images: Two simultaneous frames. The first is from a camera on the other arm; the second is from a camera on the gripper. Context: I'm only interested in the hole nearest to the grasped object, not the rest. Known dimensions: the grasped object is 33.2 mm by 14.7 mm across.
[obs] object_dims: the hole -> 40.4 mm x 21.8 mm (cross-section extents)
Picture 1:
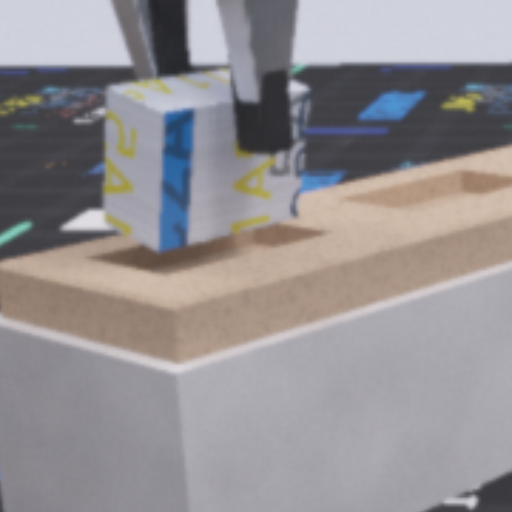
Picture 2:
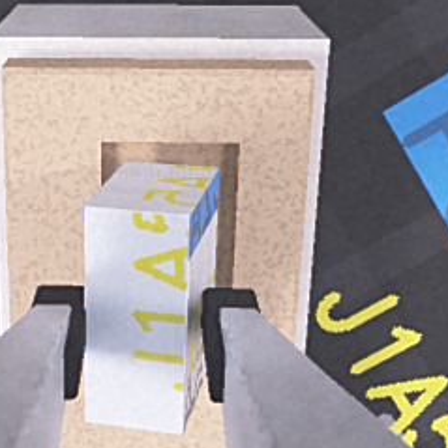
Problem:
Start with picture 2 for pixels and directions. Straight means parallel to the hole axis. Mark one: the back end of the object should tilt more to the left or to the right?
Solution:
right
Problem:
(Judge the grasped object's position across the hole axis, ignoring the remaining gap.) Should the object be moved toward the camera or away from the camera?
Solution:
away from the camera
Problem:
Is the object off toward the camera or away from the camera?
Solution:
toward the camera
